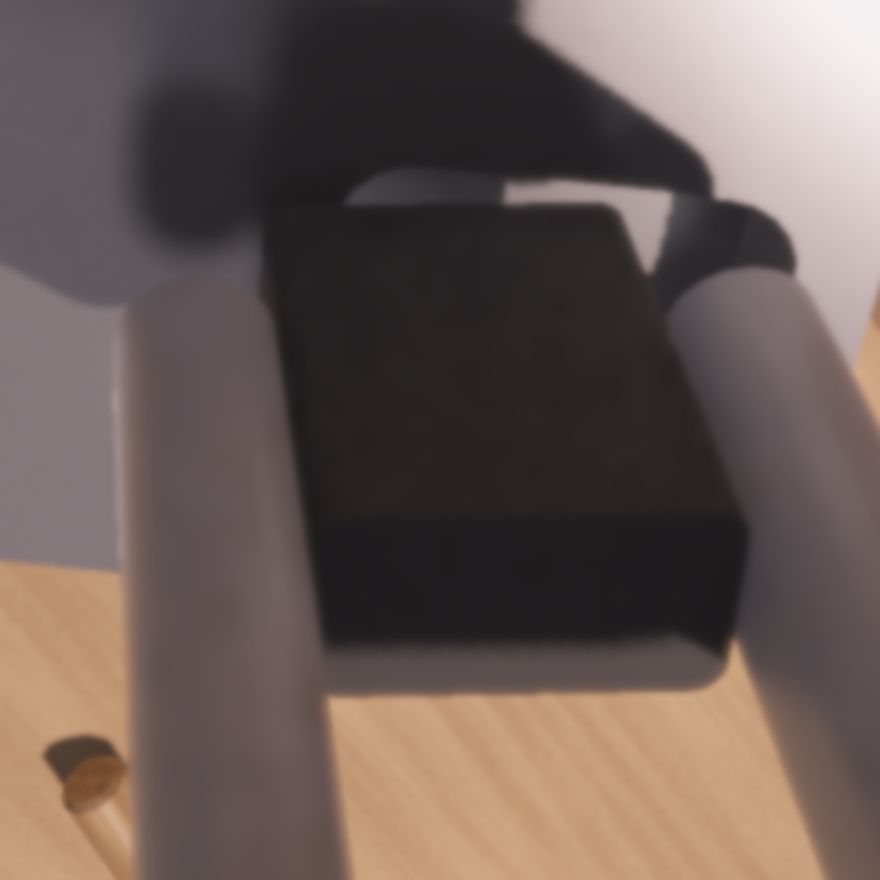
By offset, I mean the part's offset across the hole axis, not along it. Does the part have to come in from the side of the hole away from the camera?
No
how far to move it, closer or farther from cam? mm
farther, 5 mm
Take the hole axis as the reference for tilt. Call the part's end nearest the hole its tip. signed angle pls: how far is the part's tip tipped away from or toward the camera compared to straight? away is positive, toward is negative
-4°
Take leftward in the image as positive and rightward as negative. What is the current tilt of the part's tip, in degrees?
3°
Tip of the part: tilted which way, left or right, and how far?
3° to the left
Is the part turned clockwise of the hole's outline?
No.
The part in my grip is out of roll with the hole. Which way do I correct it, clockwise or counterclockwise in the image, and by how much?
Clockwise, by 6°.
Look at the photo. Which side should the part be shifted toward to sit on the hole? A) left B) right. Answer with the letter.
B
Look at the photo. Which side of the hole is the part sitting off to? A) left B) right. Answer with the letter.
A
